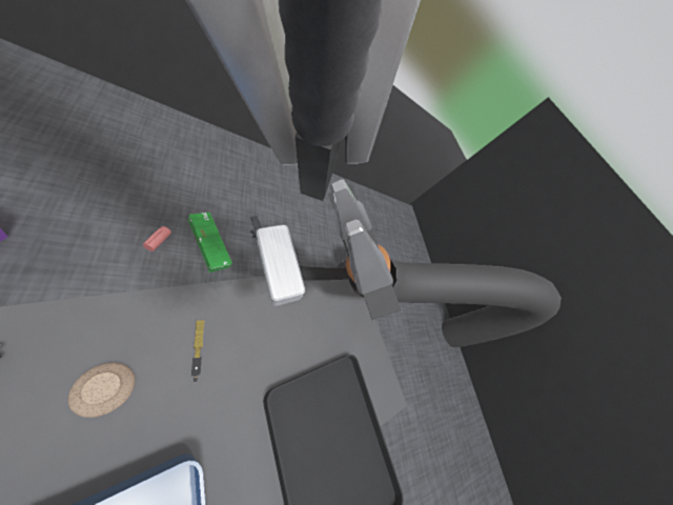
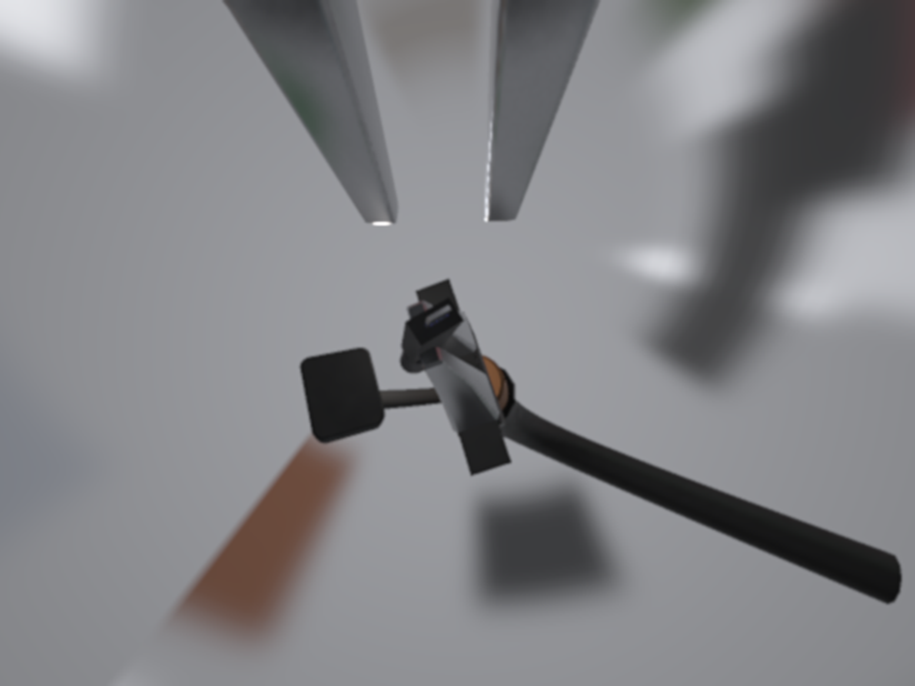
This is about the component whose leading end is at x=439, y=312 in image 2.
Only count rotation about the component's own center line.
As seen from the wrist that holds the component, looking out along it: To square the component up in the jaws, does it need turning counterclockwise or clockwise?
counterclockwise

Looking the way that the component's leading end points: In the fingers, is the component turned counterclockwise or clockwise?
clockwise

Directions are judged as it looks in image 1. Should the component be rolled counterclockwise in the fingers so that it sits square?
yes
